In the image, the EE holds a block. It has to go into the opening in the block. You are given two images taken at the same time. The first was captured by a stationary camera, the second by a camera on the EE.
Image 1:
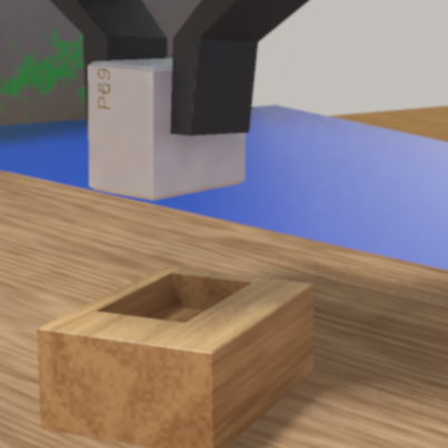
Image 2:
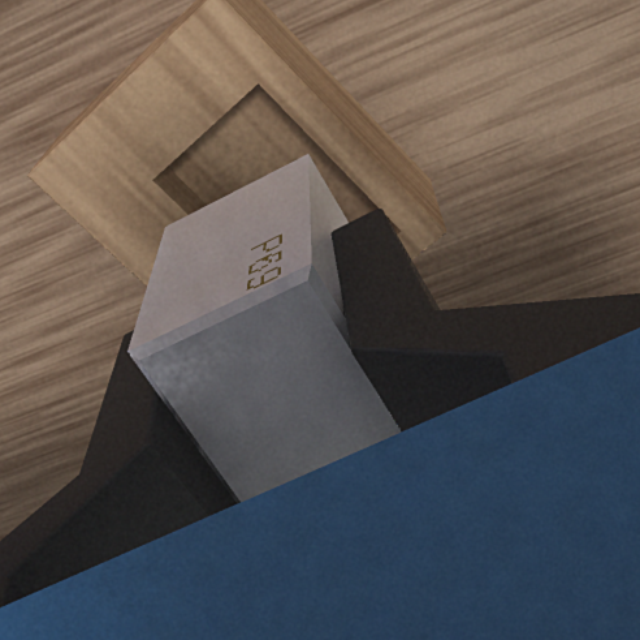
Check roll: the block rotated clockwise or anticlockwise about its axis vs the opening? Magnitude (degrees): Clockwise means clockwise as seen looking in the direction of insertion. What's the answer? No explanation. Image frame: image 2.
Clockwise, 14°
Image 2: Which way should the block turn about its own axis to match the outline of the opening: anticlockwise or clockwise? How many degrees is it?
Anticlockwise, 14°
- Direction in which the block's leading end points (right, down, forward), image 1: [-0.04, 0.99, 0.14]
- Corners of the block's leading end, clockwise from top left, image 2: x=176, y=226, x=305, y=160, x=407, y=335, x=284, y=390
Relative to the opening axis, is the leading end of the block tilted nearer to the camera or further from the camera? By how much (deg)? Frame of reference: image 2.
Nearer, 1°
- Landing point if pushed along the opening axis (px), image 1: x=171, y=292
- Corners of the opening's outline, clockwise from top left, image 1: x=95, y=311, x=171, y=273, x=252, y=282, x=184, y=323
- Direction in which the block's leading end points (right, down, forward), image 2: [0.05, -0.39, 0.92]
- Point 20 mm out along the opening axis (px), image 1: x=176, y=216
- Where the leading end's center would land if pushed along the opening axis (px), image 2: x=297, y=202
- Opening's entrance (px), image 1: x=177, y=296
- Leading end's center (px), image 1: x=169, y=186
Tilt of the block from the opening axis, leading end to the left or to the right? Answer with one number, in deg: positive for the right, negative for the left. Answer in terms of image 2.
-1
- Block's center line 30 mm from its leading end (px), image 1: x=169, y=62
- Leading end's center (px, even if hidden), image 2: x=294, y=281
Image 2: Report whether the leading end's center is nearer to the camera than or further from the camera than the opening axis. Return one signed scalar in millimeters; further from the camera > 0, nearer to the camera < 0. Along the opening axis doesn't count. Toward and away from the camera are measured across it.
-1
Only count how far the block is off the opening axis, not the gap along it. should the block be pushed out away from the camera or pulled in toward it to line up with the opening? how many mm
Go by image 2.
pushed out away from the camera, 1 mm
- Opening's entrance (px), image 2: x=277, y=205
